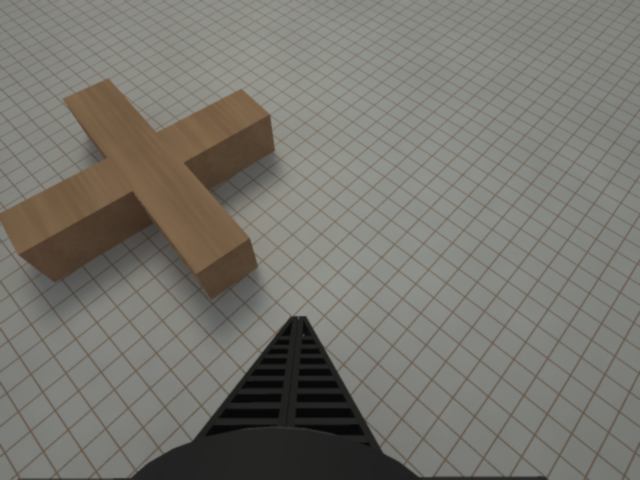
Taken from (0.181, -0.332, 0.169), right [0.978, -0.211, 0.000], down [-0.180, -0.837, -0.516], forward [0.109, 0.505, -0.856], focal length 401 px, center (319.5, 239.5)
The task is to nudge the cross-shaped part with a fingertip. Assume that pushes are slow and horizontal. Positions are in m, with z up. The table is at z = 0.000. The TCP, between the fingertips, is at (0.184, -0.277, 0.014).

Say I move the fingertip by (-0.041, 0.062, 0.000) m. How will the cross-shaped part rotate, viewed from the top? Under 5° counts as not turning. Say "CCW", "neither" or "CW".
neither

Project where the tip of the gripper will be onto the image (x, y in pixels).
(188, 215)

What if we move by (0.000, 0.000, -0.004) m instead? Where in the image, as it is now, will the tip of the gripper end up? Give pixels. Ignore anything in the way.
(299, 325)

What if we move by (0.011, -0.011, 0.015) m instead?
(332, 331)
